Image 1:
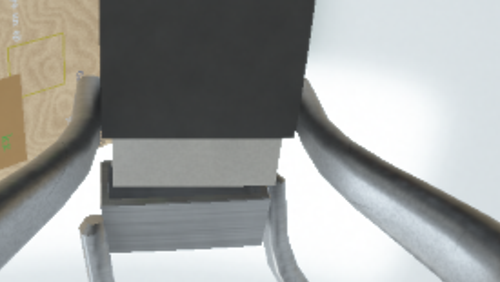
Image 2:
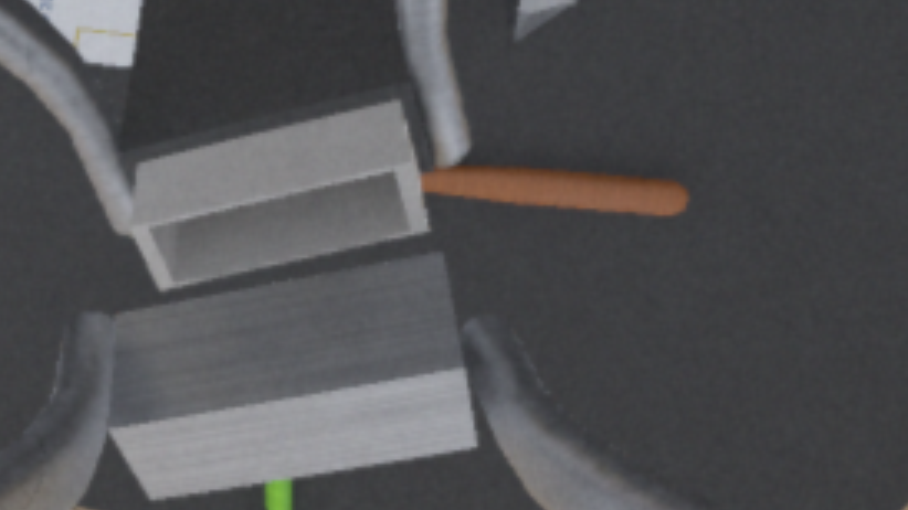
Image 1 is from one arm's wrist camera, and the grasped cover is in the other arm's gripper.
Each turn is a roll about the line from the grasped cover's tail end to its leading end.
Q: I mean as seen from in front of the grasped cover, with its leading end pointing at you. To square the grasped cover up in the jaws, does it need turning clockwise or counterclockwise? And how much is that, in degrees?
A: Counterclockwise, 17°
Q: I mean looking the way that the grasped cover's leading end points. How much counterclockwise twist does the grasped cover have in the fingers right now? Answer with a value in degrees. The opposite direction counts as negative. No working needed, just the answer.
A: +17
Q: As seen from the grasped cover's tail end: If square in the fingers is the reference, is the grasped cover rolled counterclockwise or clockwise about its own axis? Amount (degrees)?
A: Counterclockwise, 17°
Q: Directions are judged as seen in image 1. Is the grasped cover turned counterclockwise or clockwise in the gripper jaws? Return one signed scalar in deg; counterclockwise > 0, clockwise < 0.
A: -17
